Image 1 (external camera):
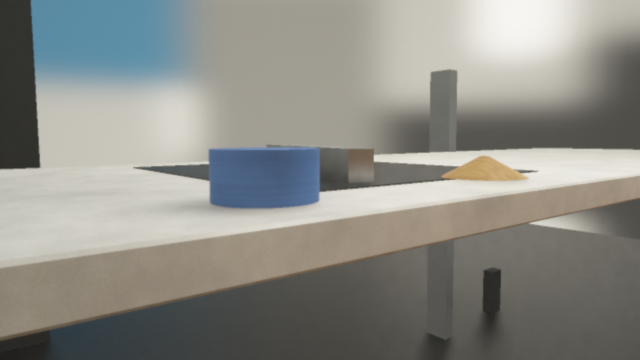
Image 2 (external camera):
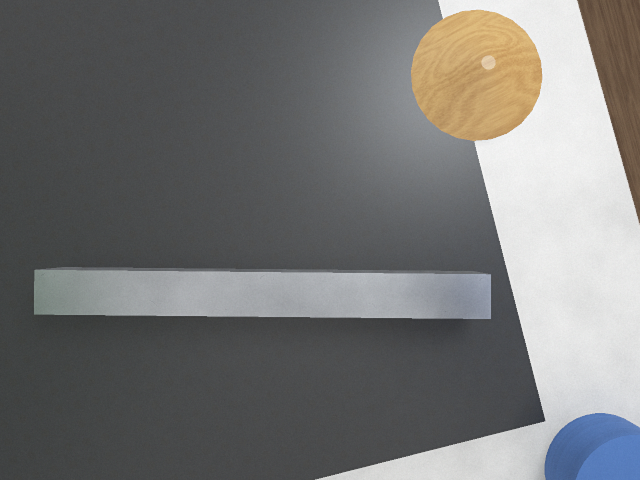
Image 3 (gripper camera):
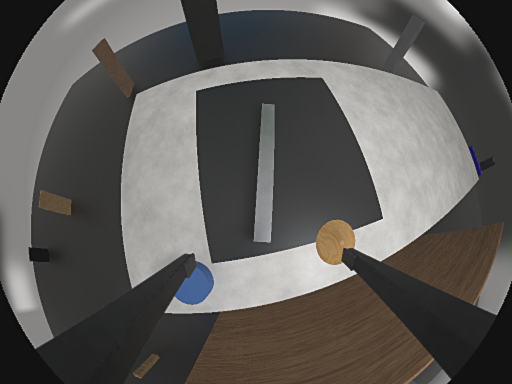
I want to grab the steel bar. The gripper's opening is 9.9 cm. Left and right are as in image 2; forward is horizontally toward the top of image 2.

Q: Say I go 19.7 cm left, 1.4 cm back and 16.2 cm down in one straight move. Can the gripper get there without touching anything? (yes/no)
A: yes
